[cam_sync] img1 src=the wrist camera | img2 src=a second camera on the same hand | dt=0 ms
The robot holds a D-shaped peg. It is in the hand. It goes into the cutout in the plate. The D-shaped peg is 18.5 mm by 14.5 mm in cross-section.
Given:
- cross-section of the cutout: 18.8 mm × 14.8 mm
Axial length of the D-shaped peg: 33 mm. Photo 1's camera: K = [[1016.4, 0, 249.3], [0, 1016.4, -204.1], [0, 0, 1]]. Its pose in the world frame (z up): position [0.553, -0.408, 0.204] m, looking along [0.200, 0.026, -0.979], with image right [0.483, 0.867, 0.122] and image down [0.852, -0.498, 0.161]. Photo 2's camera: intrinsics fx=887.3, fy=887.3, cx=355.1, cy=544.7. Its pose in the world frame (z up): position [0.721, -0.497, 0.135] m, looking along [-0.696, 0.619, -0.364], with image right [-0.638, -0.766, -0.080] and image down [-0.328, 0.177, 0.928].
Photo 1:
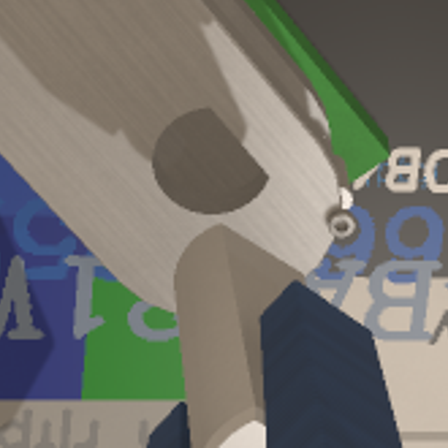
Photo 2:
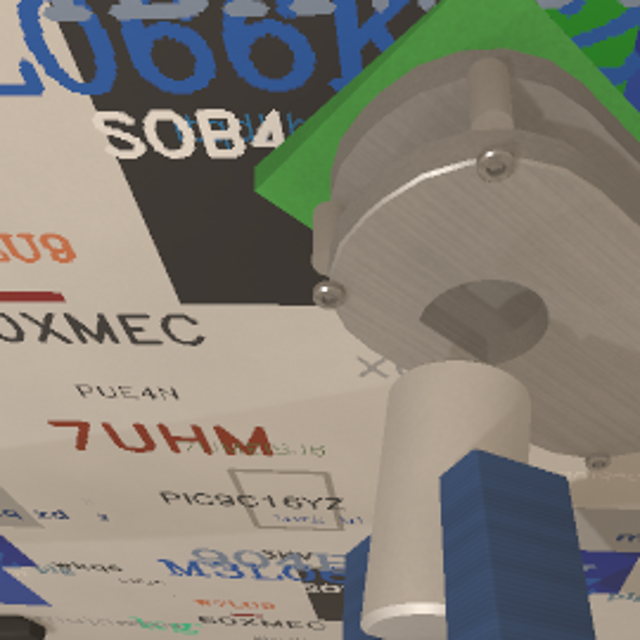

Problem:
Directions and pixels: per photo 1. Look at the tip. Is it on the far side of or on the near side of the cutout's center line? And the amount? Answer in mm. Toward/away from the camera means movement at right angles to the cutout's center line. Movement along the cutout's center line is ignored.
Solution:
6.6 mm to the far side
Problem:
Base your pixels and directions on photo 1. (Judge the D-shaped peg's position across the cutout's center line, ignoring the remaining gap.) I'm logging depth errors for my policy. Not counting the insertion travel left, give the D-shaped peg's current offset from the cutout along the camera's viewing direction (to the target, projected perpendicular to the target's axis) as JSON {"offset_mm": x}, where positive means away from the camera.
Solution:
{"offset_mm": 6.6}
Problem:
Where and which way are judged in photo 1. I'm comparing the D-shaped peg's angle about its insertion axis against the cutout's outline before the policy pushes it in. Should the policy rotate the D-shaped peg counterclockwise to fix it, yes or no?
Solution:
No.
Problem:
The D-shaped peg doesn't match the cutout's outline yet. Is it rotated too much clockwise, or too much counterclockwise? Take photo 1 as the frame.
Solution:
It's rotated too much counterclockwise.
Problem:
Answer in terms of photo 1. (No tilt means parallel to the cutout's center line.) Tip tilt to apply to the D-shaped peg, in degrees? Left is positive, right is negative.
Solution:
-7°
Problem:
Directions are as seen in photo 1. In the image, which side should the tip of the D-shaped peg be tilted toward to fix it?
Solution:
Right
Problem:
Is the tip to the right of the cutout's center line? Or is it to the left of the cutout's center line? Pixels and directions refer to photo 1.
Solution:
right
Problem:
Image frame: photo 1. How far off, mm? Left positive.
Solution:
-3.7 mm
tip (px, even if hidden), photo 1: (238, 272)
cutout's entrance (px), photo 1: (212, 161)
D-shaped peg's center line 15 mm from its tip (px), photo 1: (254, 351)
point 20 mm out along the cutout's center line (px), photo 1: (211, 246)
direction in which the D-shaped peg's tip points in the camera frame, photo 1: [-0.15, -0.23, 0.96]
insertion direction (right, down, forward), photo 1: [-0.03, -0.23, 0.97]
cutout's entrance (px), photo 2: (482, 326)
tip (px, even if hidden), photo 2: (459, 398)
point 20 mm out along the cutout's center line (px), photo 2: (492, 442)
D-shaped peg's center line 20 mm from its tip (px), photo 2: (448, 536)
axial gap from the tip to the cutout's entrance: 16.9 mm
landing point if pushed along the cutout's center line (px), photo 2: (452, 298)
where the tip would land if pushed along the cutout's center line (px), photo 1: (236, 198)
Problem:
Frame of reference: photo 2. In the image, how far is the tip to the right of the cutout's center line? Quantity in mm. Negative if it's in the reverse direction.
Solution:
-3.9
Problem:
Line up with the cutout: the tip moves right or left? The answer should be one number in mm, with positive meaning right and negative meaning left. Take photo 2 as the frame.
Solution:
+3.9
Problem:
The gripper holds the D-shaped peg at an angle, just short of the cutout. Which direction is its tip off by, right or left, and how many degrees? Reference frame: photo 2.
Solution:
Right, 7 degrees
